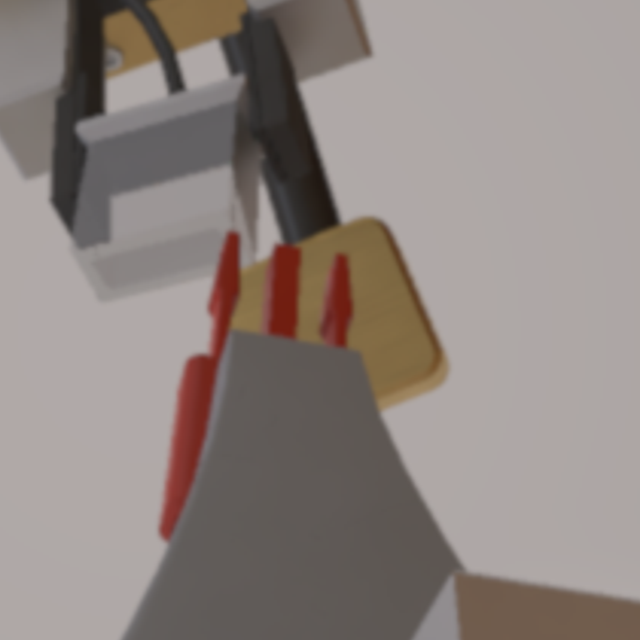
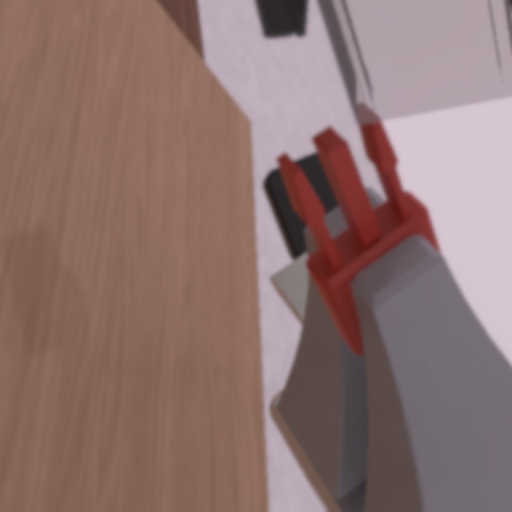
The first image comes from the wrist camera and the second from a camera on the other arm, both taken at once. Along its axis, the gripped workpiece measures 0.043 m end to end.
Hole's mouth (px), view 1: [162, 259]
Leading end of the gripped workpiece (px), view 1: [283, 256]
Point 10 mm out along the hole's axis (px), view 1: [155, 316]
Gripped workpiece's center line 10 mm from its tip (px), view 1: [279, 314]
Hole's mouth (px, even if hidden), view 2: [436, 87]
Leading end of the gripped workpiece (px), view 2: [328, 137]
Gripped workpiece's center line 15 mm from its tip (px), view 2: [355, 206]
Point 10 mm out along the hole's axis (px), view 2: [449, 141]
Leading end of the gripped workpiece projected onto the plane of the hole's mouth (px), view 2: [318, 110]
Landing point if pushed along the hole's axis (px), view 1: [284, 228]

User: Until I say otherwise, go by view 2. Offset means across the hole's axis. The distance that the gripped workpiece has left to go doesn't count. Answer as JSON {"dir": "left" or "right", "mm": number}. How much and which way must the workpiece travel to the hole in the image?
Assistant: {"dir": "right", "mm": 16}

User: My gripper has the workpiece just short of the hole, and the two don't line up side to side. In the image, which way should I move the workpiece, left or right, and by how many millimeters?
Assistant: Right, 16 mm

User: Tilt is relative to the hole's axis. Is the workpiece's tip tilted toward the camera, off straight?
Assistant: Yes.

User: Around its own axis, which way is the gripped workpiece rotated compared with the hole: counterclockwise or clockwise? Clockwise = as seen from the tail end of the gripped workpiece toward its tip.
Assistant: Clockwise

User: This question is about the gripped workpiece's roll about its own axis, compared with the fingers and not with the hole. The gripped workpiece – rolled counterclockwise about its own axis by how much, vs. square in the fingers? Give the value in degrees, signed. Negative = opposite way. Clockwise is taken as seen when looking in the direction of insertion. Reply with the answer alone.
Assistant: 0

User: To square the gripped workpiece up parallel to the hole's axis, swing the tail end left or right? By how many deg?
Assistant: 1 deg left

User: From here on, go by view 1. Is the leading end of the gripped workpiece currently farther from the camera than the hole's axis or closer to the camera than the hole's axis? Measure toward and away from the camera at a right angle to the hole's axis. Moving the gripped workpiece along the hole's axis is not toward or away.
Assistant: Closer

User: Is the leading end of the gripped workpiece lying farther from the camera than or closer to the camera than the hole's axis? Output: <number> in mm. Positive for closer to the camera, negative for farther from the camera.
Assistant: 7
